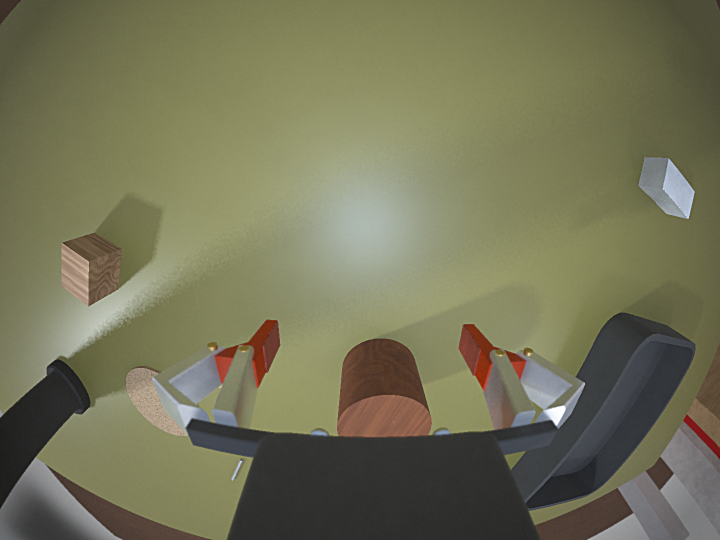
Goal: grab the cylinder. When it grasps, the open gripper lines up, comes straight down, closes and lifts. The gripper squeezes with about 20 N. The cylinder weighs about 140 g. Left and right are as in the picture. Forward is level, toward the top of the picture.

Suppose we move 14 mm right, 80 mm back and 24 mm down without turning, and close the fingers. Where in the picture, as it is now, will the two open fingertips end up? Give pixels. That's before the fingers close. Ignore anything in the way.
(321, 413) and (451, 412)

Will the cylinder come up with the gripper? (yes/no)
yes

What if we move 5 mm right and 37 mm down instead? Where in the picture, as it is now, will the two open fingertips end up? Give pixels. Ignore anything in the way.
(301, 304) and (450, 308)

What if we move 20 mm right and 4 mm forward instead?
(316, 327) and (495, 328)

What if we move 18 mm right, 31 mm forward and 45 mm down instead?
(321, 253) and (470, 258)

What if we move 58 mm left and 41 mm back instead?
(201, 384) and (351, 399)
